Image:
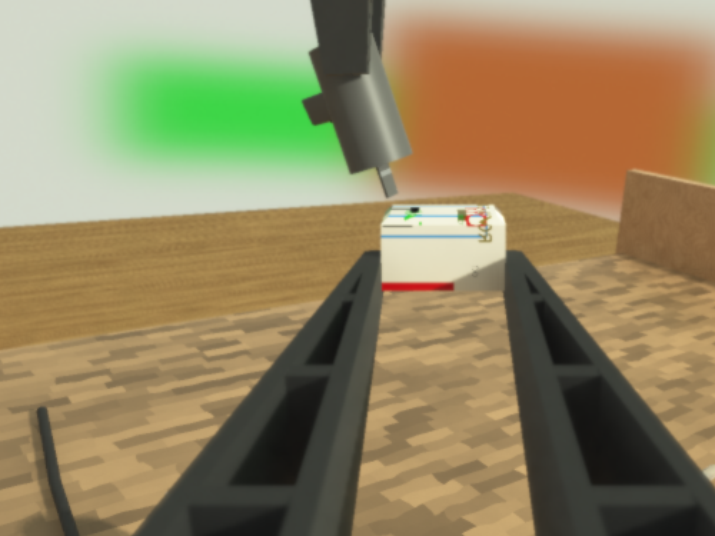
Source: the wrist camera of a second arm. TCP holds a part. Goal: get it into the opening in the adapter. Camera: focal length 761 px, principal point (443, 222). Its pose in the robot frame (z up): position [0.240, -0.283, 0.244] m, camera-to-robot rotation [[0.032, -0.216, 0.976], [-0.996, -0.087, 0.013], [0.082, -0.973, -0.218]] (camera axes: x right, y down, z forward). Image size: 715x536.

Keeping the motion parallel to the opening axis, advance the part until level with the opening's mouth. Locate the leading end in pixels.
(392, 205)
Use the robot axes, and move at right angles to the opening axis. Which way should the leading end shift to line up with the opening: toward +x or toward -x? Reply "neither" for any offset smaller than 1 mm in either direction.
-x
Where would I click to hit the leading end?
(392, 195)
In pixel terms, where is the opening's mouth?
(414, 209)
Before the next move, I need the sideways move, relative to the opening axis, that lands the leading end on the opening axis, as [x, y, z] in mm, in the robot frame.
[-4.8, -5.2, 0.5]
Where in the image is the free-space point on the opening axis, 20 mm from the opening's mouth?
(414, 116)
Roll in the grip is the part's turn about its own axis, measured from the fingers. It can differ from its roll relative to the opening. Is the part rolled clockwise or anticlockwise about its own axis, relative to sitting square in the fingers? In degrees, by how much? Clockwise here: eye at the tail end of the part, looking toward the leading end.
Hard to tell from this view: probably between 25° clockwise and 4° anticlockwise. I'd look again from closer, or from another side.
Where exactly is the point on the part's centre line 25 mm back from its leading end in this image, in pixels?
(355, 87)
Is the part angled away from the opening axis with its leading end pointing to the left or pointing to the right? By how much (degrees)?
Right, 18°
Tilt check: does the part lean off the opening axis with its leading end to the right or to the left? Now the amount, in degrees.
Right, 18°
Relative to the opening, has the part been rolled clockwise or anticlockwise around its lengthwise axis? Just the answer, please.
Clockwise
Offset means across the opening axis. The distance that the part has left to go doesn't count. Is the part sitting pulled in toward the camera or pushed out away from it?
Pushed out away from the camera, 5.3 mm.
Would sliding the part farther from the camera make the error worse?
Yes
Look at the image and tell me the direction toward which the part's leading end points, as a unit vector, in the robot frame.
[-0.07, -0.39, -0.92]
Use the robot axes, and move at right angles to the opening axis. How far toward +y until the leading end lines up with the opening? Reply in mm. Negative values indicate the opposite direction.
-5.2
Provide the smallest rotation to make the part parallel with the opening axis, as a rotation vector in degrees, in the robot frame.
[18, -3, 0]
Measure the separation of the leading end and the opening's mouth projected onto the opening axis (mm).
2.2 mm
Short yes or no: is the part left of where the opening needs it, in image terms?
Yes
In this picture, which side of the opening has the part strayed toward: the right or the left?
It has strayed toward the left.
